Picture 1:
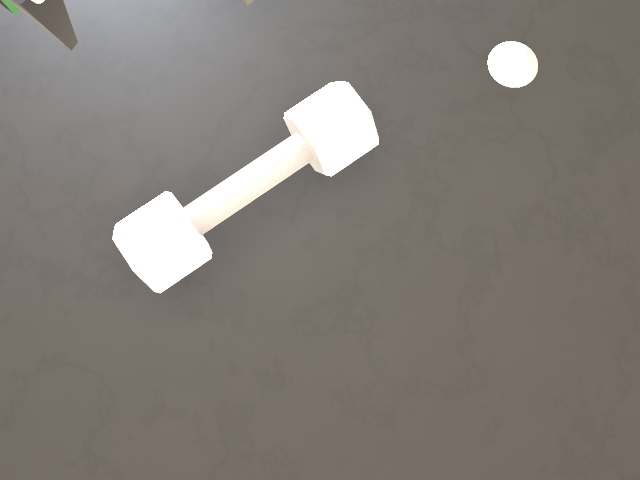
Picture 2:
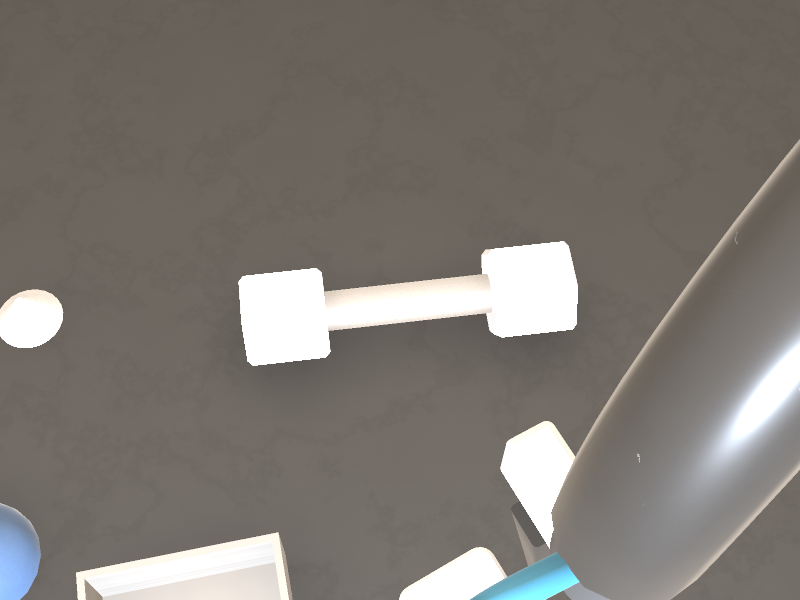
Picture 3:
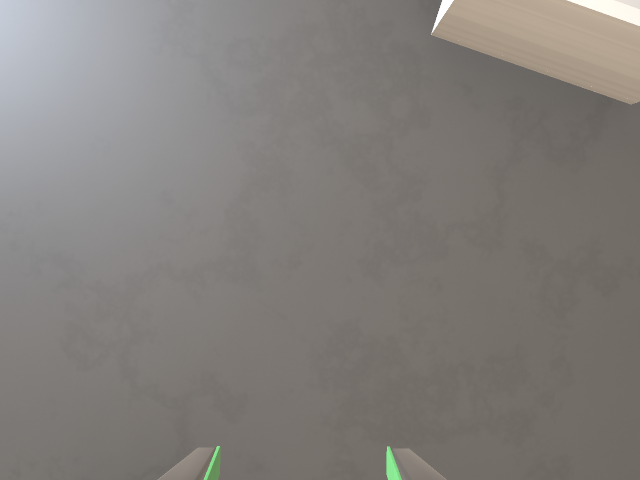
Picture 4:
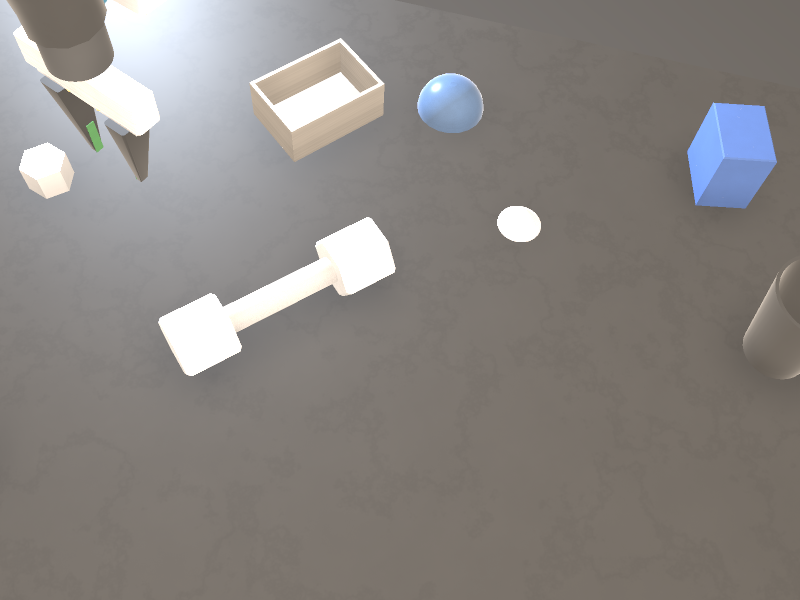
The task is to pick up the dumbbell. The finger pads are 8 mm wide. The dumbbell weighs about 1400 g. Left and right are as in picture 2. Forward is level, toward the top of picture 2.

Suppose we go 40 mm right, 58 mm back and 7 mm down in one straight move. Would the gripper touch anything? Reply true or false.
false
